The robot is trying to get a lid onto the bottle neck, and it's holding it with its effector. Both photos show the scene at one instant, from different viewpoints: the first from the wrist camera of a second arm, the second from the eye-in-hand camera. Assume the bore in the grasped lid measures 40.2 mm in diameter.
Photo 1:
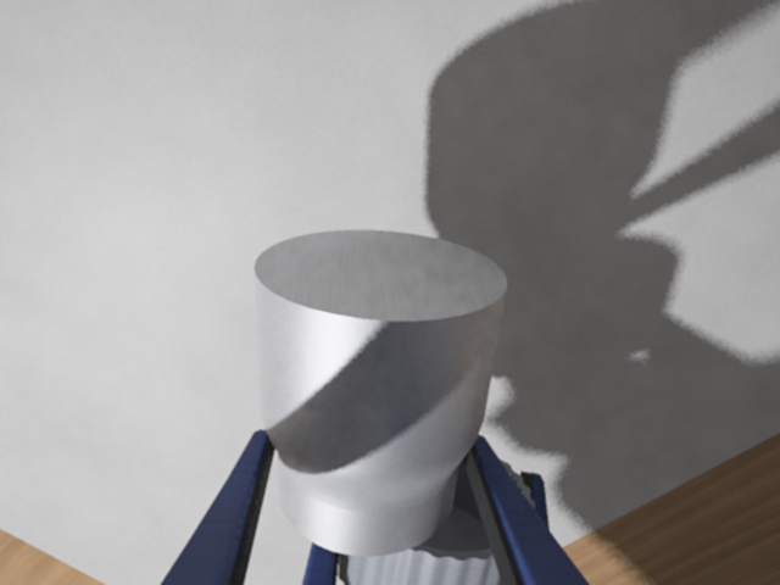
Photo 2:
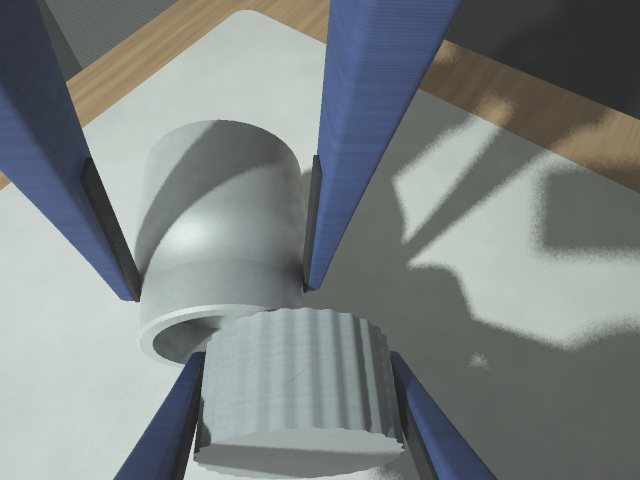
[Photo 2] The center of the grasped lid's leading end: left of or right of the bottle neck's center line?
Right
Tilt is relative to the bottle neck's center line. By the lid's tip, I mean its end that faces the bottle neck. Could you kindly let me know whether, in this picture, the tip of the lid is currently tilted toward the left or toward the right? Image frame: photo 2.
The tip is tilted toward the right.
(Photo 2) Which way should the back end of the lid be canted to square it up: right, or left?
It should be canted right.
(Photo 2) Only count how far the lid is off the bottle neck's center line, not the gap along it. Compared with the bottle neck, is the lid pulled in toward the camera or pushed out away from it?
Pushed out
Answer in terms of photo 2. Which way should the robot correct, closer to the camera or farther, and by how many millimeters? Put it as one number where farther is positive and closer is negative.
-3.0 mm
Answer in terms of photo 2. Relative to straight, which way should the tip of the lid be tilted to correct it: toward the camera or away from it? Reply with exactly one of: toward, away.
toward
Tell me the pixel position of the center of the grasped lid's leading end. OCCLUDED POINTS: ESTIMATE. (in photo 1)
[440, 484]
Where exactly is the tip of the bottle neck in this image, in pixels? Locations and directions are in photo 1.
[366, 484]
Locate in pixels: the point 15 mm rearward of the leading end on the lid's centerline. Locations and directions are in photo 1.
[430, 534]
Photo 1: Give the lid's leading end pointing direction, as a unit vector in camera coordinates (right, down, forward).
[0.14, -0.94, -0.32]
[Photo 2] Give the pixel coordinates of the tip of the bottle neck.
[224, 344]
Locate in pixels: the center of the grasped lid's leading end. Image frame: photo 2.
[298, 352]
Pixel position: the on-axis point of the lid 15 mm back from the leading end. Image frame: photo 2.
[299, 415]
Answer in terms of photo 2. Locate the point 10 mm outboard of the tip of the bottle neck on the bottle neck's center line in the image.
[224, 386]
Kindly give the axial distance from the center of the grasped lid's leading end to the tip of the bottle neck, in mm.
2.5
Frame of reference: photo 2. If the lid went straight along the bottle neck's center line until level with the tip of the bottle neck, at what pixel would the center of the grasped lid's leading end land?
[297, 343]
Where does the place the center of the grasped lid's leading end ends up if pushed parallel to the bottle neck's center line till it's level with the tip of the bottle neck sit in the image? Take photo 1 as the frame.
[441, 476]
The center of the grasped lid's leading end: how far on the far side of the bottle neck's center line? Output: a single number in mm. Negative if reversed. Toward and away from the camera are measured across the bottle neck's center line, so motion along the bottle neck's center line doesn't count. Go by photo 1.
+5.7
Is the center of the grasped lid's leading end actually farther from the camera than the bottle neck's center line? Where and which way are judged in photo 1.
Yes
